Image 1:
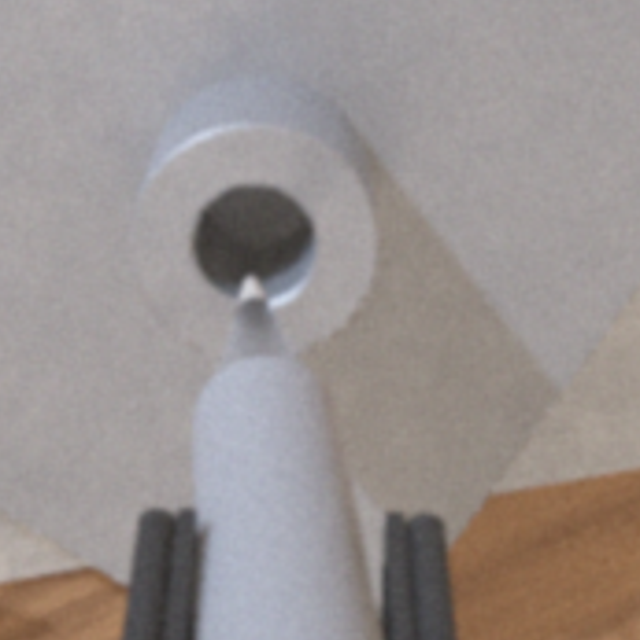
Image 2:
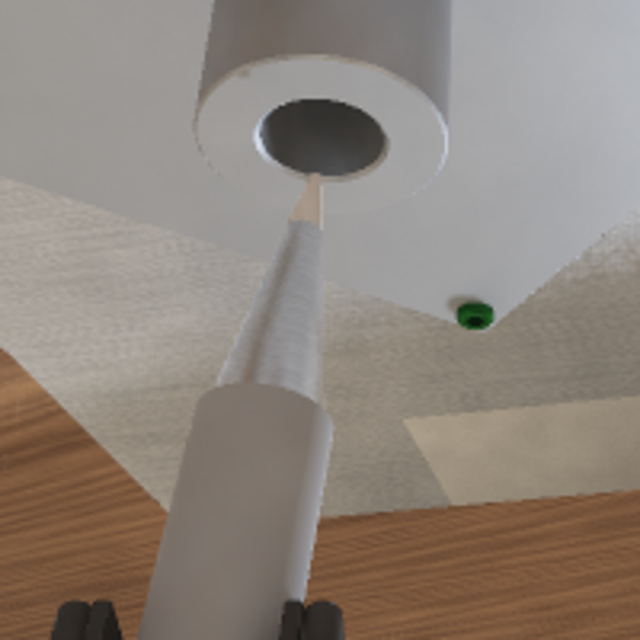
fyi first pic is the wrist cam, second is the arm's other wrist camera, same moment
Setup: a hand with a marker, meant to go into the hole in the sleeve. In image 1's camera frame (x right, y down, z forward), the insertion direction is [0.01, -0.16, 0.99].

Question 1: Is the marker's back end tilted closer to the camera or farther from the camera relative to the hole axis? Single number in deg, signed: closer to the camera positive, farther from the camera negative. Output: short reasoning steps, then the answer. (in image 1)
If it were straight, the marker would be seen about 20° from end-on
It's seen about 24° from end-on
Its back end leans 24 - 20 = 4° farther from the camera, so its leading end points closer to the camera
Answer: -4
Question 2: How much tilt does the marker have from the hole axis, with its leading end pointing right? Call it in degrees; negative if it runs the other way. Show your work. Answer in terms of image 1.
Leading end at (251, 283)
50 mm back along its center line: (276, 531)
If it were straight, that would be at (231, 493)
The difference has a component of 48.8 px right
At about 12.12 px/mm, that's 48.8 / 12.12 = 4.0 mm
Its back end leans asin(4.0 / 50) = 5° that way, so its leading end points left
Answer: -5
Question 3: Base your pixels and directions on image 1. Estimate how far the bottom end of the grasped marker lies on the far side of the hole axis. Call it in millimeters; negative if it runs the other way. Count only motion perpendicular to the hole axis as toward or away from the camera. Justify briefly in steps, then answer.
Image 1: leading end at (251, 283), hole at (254, 245)
Image 2: leading end at (316, 177), hole at (321, 142)
Let g be the gap along the axis, d the offset away from image 1's camera, and s the offset to the right in image 1
s ≈ 0.1 mm
In image 1 it looks 4.3 mm out along the axis: 0.32 g + 0.95 d = 4.3
In image 2 it looks 4.0 mm out along the axis: 0.78 g - 0.62 d + 0.05 s = 4.0
Solving: g = 6.9 mm, d = 2.2 mm
Answer: 2.2
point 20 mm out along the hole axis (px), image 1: (248, 306)
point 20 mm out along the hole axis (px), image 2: (308, 286)
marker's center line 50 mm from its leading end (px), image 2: (227, 594)
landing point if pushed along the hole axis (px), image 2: (320, 130)
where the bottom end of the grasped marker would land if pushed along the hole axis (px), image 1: (253, 263)
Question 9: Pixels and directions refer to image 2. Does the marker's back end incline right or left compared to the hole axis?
left
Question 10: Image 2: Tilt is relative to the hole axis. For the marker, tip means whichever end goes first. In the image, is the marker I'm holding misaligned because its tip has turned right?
Yes
